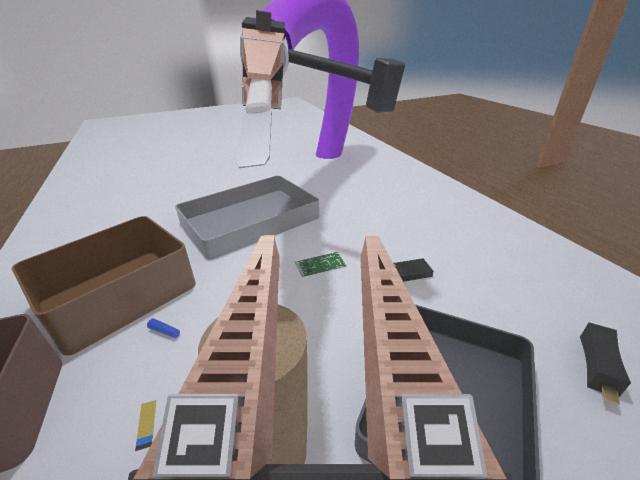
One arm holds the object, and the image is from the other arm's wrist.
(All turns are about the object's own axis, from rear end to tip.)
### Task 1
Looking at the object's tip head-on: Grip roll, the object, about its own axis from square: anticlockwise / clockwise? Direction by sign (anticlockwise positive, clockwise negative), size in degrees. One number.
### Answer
12
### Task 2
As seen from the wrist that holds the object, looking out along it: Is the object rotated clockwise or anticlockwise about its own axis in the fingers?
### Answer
Clockwise
